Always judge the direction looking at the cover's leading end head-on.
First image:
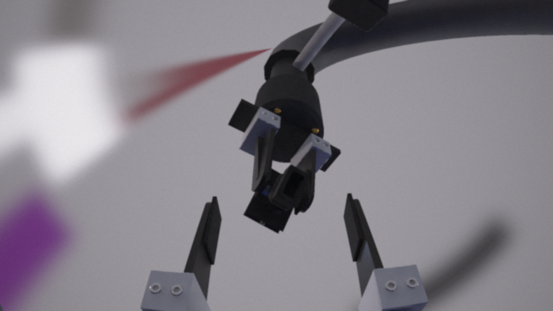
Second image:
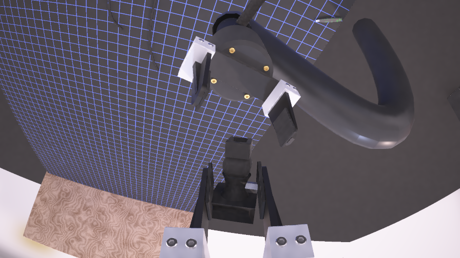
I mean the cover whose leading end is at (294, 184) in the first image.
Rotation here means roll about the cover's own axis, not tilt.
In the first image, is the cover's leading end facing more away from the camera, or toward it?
Toward
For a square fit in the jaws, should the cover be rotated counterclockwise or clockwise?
Counterclockwise
